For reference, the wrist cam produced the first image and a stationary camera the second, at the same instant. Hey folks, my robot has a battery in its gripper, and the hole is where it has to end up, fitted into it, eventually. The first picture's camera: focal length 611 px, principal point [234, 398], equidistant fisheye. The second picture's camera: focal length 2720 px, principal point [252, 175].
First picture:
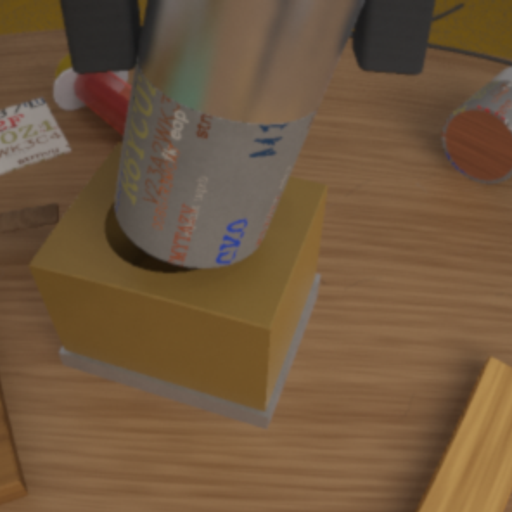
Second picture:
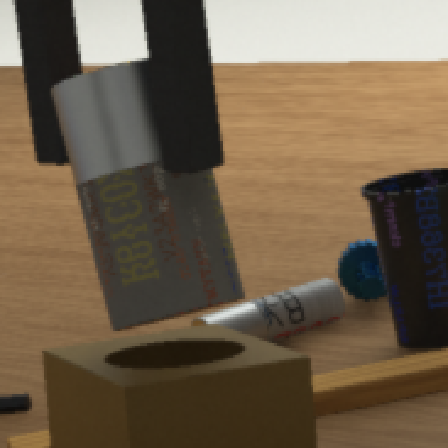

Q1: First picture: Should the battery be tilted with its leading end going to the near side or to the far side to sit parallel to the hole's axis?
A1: near side
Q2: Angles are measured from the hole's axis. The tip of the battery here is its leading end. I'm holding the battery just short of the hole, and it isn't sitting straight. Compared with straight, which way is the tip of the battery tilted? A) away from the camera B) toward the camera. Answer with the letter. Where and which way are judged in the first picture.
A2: A
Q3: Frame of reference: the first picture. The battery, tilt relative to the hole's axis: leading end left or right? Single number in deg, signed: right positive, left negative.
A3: -15
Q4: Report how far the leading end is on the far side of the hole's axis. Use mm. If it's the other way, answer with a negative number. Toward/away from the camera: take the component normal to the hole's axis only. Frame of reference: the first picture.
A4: -6
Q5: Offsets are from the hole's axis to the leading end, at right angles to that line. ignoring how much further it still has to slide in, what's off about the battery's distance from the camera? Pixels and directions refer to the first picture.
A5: it's too close
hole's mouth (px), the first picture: [177, 217]
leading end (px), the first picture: [191, 210]
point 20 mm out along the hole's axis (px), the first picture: [169, 150]
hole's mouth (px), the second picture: [175, 353]
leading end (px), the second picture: [179, 315]
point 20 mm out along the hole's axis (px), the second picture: [168, 271]
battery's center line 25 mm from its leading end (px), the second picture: [153, 215]
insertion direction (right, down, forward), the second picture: [0.08, 0.99, 0.13]
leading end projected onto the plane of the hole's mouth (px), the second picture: [182, 347]
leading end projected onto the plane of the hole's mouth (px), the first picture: [193, 235]
